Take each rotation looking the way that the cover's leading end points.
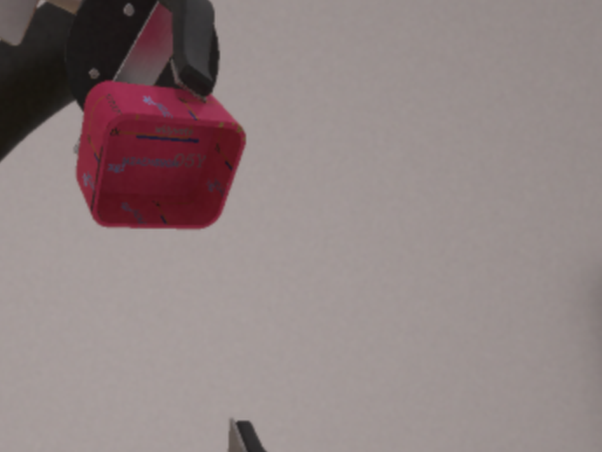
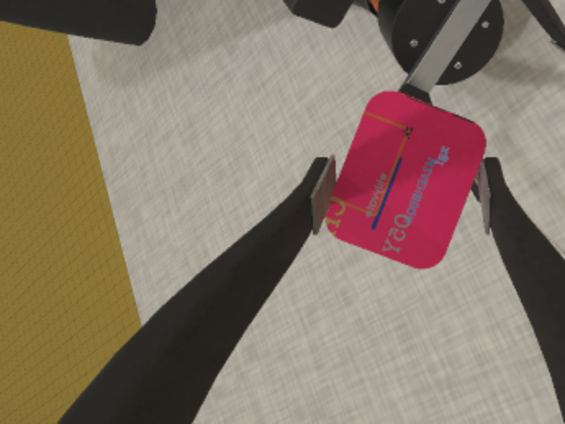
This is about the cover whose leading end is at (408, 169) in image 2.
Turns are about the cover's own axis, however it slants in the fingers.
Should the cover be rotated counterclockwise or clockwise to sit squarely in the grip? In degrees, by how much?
Counterclockwise, 21.2°
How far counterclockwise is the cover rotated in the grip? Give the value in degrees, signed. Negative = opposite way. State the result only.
-21.2
